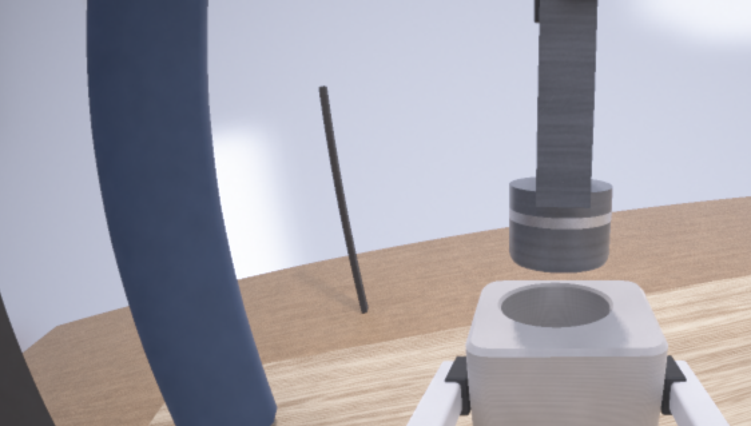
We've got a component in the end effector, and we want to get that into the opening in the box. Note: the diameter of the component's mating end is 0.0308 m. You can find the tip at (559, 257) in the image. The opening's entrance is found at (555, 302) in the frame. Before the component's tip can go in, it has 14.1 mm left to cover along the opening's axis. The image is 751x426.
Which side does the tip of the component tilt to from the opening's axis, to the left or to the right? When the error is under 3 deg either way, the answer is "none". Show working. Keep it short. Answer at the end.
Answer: Tip at (559, 257)
50 mm back along its center line: (563, 94)
If it were straight, that would be at (559, 94)
The difference has a component of 3.8 px to the right
At about 3.48 px/mm, that's 3.8 / 3.48 = 1.1 mm
Its rear end leans asin(1.1 / 50) = 1° that way, so its tip points to the left
Answer: none

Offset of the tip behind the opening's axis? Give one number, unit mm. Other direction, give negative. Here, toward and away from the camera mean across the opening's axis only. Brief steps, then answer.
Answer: Tip at (559, 257), opening at (555, 302)
Gap along the axis ≈ 14.1 mm
Pushed straight in, it lands at (558, 299)
Its miss has a component of 3.0 px away from the viewer
Scale that way ≈ 1.2 px/mm
Offset = 3.0 / 1.2 = 2.5 mm
Answer: 2.5

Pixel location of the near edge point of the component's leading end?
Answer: (559, 273)

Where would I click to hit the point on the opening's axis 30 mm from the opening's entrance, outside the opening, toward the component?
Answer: (556, 209)

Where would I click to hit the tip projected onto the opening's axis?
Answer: (555, 260)
